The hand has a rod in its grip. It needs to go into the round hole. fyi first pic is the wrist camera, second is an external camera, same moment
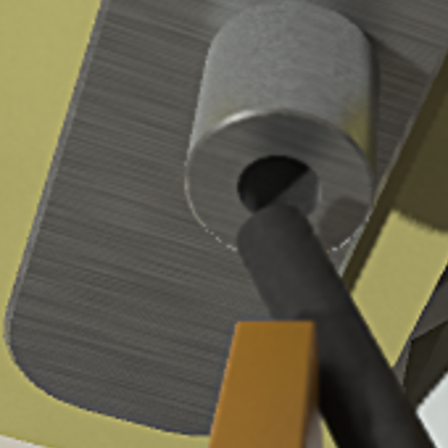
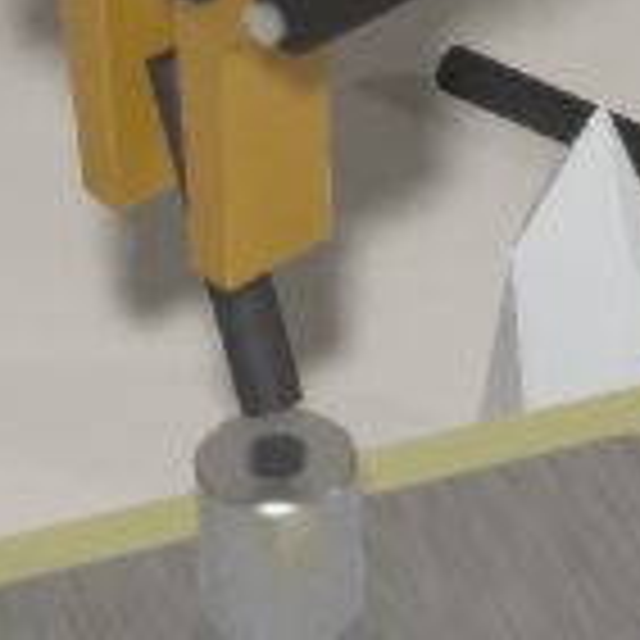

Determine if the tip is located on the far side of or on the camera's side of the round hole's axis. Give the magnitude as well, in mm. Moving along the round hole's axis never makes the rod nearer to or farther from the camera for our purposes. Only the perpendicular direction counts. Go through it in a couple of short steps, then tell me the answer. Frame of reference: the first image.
The first image: tip at (273, 235), round hole at (279, 189)
The second image: tip at (272, 404), round hole at (276, 456)
Let g be the gap along the axis, d the offset away from the first image's camera, and s the offset to the right in the first image
s ≈ -0.1 mm
In the first image it looks 4.5 mm out along the axis: 0.6 g + 0.8 d = 4.5
In the second image it looks -0.2 mm across the axis (right is positive): 0.88 d - 0.48 s = -0.2
Solving: g = 7.9 mm, d = -0.3 mm
So: Camera's side, 0.3 mm
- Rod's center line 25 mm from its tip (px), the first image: (365, 410)
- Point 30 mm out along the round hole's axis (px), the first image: (254, 398)
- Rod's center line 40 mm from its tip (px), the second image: (183, 77)
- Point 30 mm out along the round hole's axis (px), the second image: (266, 245)
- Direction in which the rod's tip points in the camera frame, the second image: [0.25, 0.96, 0.15]
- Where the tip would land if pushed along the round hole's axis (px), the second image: (274, 457)
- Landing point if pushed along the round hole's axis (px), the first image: (278, 187)
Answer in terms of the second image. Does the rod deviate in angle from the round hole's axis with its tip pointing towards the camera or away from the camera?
Towards
